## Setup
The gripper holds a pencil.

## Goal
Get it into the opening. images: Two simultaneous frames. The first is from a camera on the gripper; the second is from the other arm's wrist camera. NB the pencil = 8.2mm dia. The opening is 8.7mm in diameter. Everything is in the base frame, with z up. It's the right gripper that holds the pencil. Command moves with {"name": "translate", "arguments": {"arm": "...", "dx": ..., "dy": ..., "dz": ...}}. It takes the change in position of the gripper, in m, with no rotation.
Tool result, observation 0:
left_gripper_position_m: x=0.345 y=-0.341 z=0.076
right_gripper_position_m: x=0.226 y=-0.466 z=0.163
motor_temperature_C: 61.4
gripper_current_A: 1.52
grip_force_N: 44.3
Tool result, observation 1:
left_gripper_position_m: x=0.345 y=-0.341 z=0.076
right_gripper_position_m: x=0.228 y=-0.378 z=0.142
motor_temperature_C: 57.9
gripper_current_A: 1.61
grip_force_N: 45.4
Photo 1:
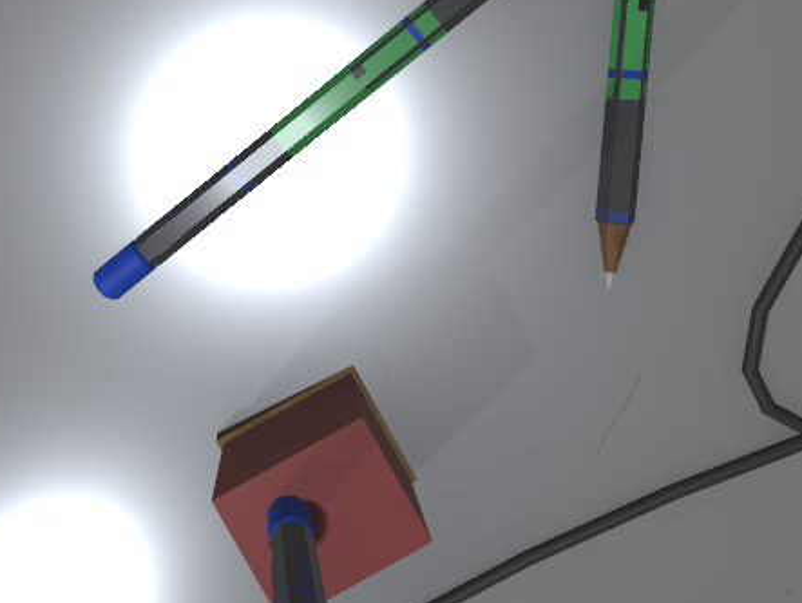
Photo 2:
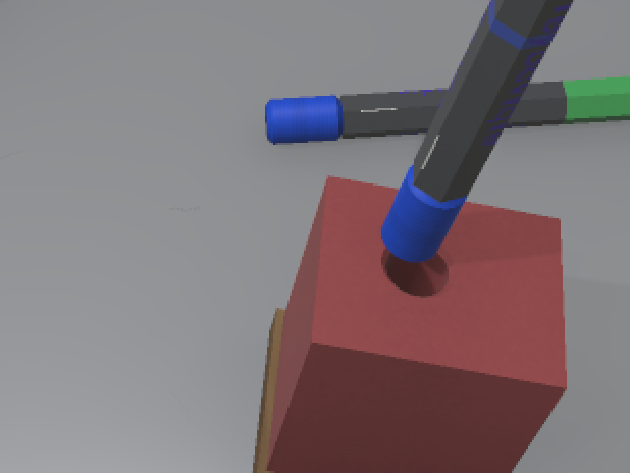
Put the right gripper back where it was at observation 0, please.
{"name": "translate", "arguments": {"arm": "right", "dx": -0.002, "dy": -0.088, "dz": 0.021}}
